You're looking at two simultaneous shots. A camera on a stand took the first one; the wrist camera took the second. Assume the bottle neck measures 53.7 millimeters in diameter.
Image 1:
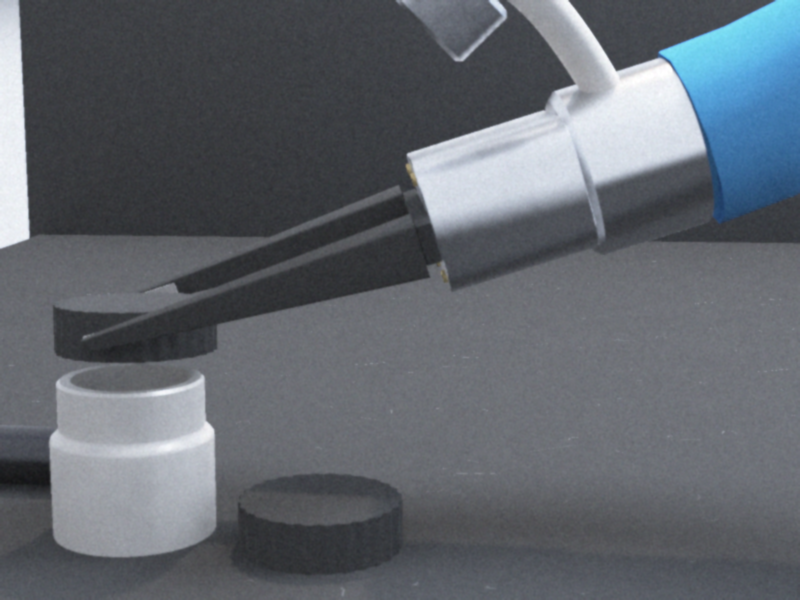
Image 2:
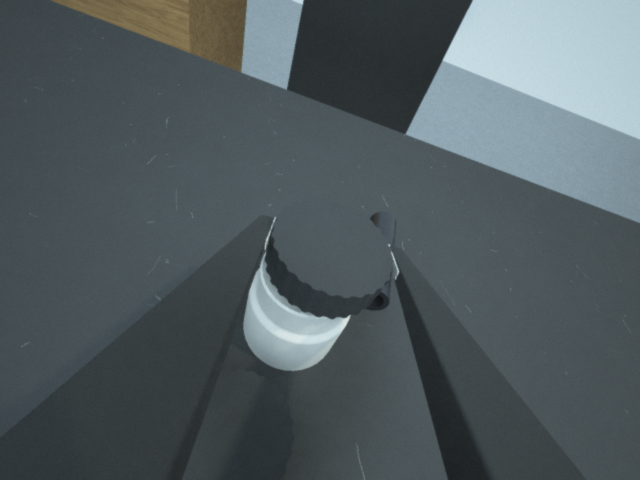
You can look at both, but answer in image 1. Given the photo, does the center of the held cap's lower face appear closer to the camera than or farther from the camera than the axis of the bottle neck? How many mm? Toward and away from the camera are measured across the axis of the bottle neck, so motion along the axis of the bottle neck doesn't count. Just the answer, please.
4 mm farther
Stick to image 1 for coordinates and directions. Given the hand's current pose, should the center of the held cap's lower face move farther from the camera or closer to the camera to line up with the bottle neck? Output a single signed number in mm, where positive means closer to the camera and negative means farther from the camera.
4
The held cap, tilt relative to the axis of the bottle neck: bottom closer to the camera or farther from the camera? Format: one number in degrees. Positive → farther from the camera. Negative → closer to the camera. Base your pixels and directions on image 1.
-2
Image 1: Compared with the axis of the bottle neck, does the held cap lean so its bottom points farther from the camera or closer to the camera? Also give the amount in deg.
2 degrees closer
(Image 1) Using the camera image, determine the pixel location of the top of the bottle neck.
(131, 377)
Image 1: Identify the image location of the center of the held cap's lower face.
(137, 349)
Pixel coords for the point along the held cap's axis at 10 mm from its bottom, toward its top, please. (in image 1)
(136, 322)
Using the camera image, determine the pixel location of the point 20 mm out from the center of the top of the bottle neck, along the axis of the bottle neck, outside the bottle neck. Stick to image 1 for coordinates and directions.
(129, 324)
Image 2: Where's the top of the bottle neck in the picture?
(312, 271)
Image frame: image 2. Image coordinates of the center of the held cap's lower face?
(323, 265)
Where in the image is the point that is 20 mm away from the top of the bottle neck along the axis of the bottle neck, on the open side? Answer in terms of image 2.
(322, 247)
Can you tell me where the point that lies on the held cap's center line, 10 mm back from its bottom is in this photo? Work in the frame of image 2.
(330, 252)
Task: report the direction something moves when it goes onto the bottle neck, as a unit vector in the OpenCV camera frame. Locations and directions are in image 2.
[-0.28, 0.66, 0.70]
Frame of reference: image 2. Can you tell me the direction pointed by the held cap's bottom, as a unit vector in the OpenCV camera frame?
[-0.32, 0.65, 0.69]
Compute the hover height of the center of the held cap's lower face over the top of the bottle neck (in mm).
10
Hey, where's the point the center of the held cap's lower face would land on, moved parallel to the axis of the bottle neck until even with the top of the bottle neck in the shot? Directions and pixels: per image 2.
(318, 276)
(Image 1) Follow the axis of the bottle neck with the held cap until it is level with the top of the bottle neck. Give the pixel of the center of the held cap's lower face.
(137, 375)
